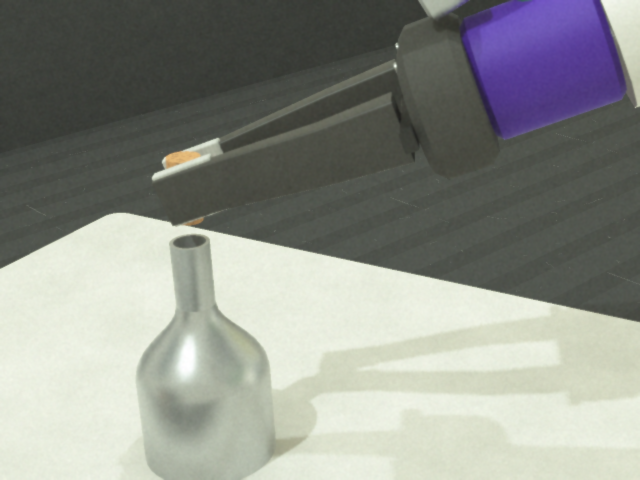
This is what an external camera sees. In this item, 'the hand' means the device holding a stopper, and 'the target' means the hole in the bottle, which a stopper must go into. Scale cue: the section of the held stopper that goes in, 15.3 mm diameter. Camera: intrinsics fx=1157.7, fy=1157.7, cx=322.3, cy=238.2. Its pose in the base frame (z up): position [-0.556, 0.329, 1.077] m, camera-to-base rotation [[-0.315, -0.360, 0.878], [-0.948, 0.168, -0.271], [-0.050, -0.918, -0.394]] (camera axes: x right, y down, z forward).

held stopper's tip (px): x=189, y=220
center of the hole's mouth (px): x=189, y=241
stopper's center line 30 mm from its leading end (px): x=183, y=160
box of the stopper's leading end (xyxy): [175, 214, 203, 225]
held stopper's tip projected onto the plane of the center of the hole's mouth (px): x=191, y=241
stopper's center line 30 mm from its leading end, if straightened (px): x=183, y=160
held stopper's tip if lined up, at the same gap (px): x=187, y=220

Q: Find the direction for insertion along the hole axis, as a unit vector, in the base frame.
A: [0.00, 0.00, -1.00]

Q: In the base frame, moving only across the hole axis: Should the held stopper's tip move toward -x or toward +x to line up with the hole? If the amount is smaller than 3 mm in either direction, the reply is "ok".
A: ok

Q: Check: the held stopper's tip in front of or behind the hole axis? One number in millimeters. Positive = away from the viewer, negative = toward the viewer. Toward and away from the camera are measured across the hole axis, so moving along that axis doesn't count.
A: -0.2

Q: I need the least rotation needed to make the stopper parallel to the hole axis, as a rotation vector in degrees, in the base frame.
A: [0, 0, 0]
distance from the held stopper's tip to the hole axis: 1.0 mm
